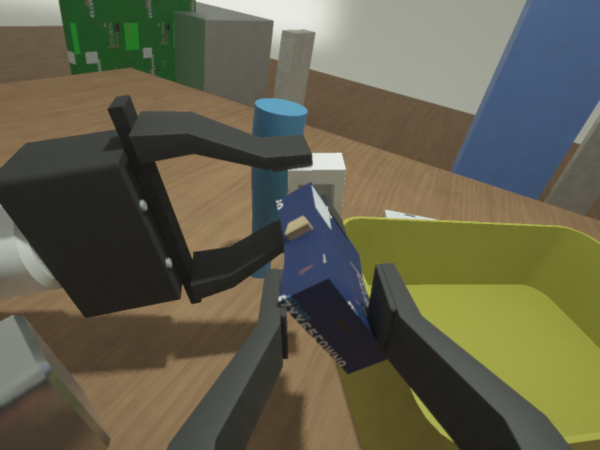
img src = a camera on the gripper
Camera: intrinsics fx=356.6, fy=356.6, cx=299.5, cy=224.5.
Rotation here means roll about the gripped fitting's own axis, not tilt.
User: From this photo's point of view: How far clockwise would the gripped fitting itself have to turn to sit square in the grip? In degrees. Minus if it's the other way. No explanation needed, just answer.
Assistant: 31
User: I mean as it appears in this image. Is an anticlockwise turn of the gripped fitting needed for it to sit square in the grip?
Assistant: no
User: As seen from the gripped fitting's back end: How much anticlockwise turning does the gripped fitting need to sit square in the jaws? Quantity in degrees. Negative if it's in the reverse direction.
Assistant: -31
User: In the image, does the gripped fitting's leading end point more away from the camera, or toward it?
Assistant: away
